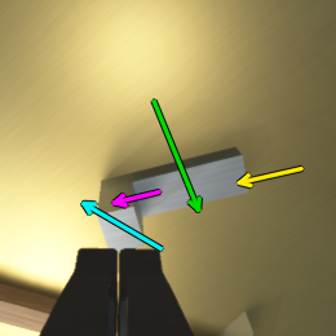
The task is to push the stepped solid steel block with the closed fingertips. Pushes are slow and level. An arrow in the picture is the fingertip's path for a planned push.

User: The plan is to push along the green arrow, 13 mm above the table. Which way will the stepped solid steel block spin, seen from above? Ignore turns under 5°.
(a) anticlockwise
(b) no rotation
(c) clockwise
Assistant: c
